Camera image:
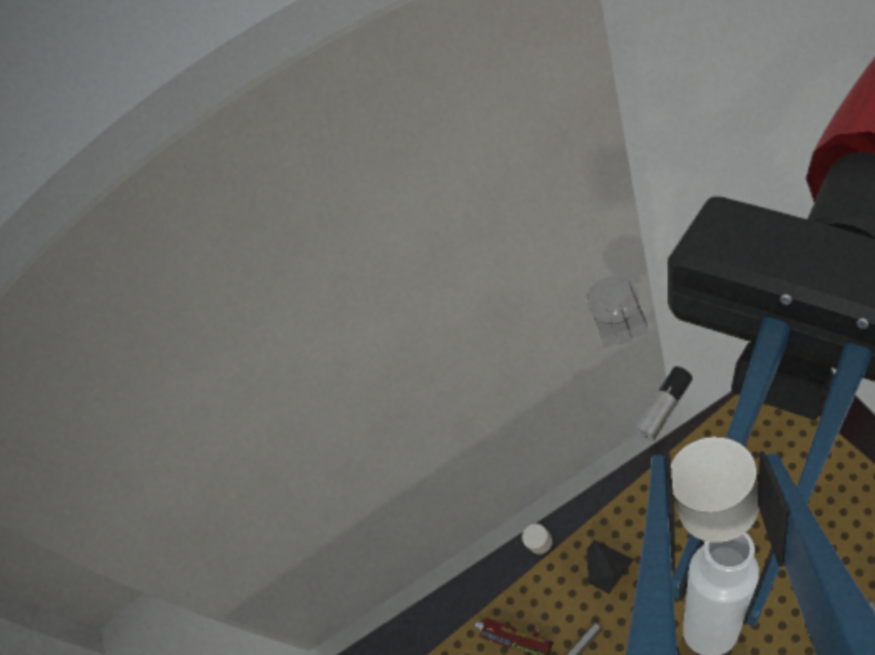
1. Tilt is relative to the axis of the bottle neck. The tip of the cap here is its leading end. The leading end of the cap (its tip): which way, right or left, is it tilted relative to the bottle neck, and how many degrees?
Right, 9.8°

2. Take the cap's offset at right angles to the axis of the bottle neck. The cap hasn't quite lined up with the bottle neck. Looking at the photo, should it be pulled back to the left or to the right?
It should be pulled back to the right.

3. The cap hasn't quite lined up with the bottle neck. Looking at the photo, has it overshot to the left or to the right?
It has overshot to the left.

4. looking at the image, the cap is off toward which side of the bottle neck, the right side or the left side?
the left side

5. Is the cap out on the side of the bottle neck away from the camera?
Yes
